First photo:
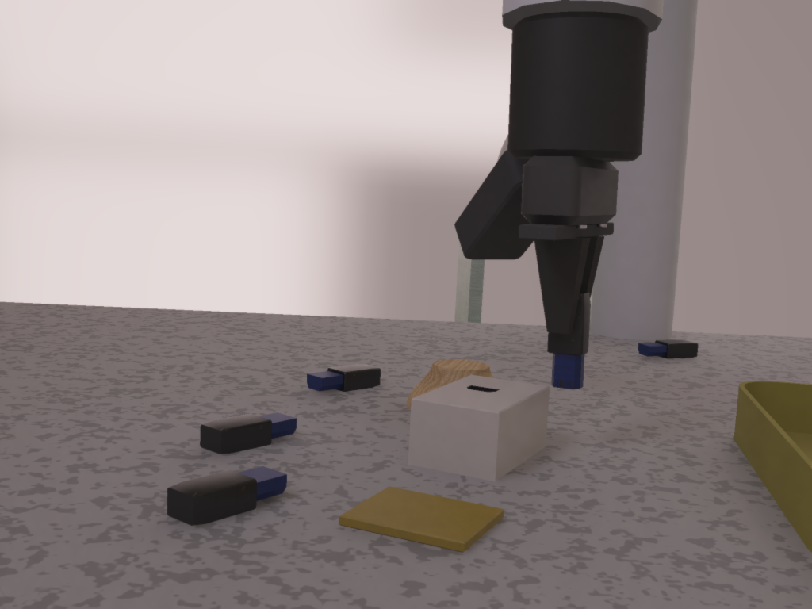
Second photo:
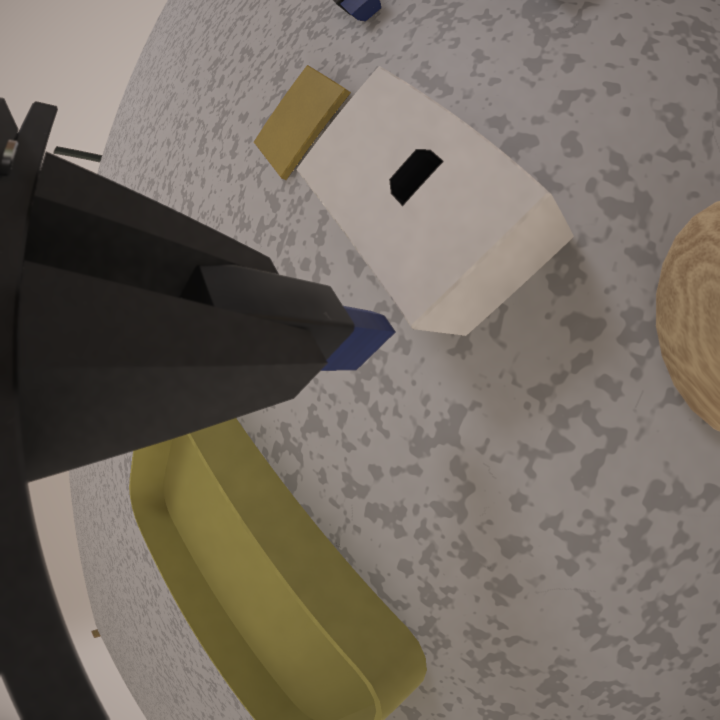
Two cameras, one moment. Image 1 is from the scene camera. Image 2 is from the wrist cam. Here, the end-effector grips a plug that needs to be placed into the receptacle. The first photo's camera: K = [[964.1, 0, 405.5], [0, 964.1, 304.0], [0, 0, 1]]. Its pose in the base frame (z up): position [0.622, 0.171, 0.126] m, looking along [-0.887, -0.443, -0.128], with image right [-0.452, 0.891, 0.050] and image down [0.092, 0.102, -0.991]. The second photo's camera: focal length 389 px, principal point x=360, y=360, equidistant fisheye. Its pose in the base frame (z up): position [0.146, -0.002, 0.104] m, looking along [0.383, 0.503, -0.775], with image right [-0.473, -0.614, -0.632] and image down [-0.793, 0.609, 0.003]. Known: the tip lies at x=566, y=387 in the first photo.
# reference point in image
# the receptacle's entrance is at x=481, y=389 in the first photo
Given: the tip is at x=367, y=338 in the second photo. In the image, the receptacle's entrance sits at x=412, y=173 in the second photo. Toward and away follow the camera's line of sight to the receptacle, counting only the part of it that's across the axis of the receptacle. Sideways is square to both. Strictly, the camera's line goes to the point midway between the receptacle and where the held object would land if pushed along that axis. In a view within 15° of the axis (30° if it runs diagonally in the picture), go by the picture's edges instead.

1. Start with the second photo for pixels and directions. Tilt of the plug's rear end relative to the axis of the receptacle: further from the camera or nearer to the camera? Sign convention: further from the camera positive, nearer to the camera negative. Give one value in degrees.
-0.6
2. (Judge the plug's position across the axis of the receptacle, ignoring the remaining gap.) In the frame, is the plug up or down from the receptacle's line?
It's down from the line in the frame.
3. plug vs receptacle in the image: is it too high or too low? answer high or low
low
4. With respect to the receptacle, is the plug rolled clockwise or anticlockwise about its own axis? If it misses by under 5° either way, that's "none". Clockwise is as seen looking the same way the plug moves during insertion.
none
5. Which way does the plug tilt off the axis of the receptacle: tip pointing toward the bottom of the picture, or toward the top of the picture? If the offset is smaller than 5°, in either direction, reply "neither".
neither
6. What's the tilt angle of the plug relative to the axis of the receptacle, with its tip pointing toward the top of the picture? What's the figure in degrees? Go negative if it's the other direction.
-1.3
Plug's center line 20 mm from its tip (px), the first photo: x=568, y=345
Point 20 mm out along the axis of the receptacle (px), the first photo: x=484, y=347
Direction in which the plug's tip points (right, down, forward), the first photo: [-0.03, 0.99, 0.12]
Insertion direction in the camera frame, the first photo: [-0.05, 0.99, 0.13]
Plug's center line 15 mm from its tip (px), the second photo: x=323, y=334
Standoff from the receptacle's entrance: 2 mm
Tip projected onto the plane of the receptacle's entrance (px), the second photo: x=372, y=338
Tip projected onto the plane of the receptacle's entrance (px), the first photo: x=565, y=390
